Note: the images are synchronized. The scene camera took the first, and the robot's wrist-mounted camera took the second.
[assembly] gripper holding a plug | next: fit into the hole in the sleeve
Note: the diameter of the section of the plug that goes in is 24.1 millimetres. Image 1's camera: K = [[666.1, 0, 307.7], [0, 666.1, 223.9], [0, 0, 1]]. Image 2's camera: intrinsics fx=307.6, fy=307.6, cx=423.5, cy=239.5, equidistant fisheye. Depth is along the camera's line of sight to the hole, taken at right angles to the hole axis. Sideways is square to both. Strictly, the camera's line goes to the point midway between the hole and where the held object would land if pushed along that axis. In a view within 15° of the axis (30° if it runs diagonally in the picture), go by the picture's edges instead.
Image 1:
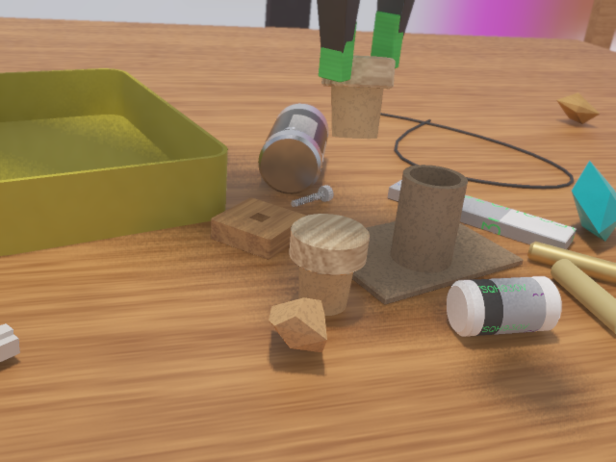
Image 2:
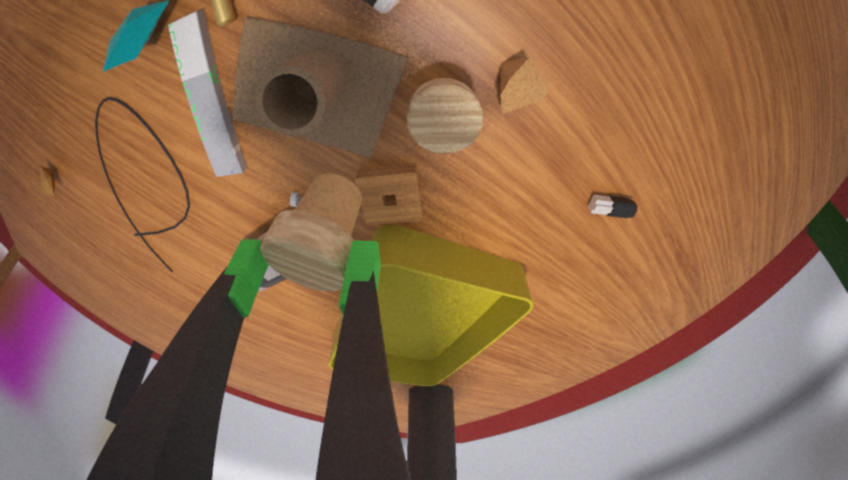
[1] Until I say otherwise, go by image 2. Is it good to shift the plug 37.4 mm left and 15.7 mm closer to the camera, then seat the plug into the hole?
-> No. Tilt the plug's tail end 15 deg closer to the camera, pivoting on its tip. Then make that move, and push it straight in.
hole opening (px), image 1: [435, 176]
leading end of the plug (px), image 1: [354, 137]
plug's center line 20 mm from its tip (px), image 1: [356, 94]
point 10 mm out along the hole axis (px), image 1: [438, 156]
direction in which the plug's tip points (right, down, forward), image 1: [-0.04, 0.98, 0.19]
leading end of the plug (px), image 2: [337, 193]
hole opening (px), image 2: [289, 102]
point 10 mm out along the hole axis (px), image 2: [279, 111]
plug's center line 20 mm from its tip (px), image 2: [318, 231]
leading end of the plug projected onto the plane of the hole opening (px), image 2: [343, 174]
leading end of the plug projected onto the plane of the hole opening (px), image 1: [351, 165]
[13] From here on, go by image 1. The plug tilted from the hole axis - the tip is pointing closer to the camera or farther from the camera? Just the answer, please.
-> closer
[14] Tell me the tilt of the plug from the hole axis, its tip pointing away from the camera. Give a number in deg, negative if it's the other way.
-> -14
